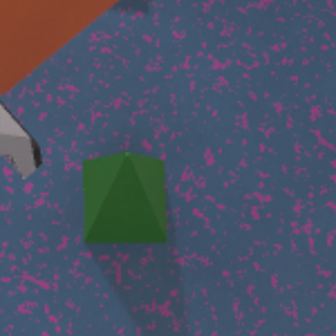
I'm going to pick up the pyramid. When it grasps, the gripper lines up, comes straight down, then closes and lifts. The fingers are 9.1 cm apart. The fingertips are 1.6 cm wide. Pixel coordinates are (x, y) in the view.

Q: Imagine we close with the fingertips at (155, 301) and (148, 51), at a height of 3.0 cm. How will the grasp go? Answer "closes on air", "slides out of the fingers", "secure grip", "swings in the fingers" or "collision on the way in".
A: secure grip
